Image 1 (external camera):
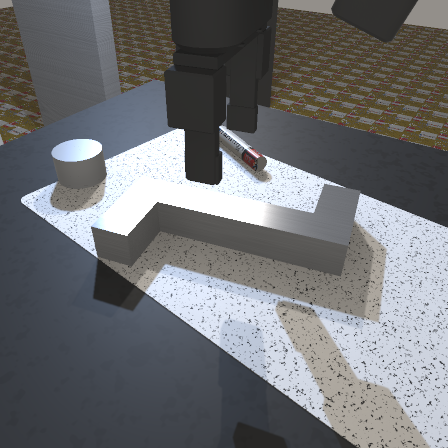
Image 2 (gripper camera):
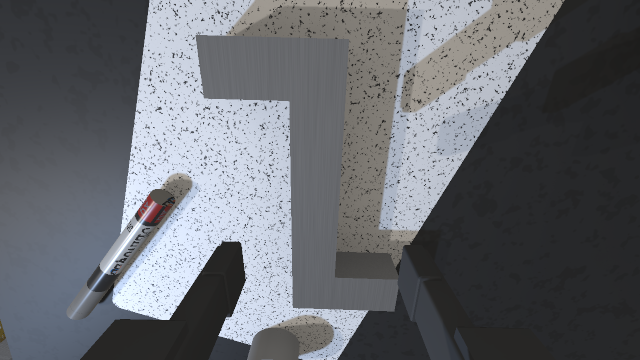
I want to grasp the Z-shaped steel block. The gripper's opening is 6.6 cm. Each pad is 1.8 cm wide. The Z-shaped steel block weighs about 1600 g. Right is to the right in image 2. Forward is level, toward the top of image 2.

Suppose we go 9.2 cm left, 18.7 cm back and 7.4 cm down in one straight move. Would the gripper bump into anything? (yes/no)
yes
